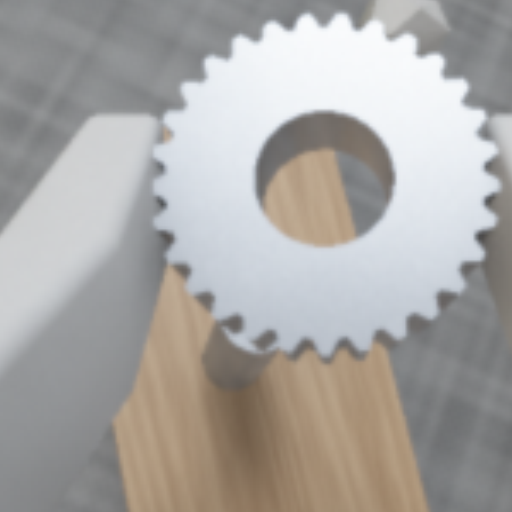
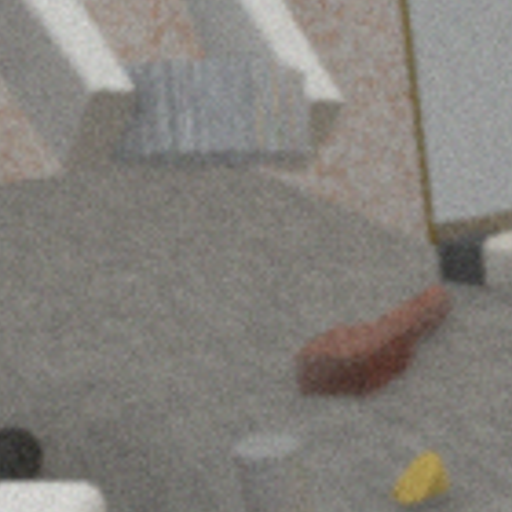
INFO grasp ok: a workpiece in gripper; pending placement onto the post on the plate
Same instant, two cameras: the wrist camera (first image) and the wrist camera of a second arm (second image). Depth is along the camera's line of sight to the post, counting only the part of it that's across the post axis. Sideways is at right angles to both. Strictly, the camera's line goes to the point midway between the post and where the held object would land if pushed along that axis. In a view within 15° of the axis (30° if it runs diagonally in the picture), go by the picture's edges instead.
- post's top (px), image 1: x=259, y=313
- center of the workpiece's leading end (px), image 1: x=325, y=209
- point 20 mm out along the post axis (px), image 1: x=276, y=284
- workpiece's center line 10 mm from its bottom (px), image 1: x=324, y=188
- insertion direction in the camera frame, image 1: [-0.20, 0.35, 0.91]
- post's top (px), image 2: x=267, y=445
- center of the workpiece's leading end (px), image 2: x=208, y=159
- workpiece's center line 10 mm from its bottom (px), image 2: x=203, y=102
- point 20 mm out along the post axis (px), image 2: x=249, y=350
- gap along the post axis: 5.62 cm
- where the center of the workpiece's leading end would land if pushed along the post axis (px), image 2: x=263, y=445
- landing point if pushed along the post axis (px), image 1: x=261, y=316
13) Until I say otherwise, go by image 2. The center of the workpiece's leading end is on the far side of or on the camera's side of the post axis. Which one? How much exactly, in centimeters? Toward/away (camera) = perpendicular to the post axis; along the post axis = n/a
far side, 0.02 cm
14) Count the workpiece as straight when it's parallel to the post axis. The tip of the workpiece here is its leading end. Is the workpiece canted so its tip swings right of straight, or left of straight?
Left
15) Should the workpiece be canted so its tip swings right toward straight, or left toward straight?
Right
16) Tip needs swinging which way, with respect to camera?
Away from the camera.
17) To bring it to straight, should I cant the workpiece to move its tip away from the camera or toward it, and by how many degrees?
Tip away from the camera, 13°
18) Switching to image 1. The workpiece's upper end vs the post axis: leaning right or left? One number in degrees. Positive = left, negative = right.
7
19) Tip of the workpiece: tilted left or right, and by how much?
Right by 7°
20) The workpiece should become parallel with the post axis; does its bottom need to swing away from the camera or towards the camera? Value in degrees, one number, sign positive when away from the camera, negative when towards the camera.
-12
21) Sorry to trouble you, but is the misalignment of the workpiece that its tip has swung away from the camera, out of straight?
Yes
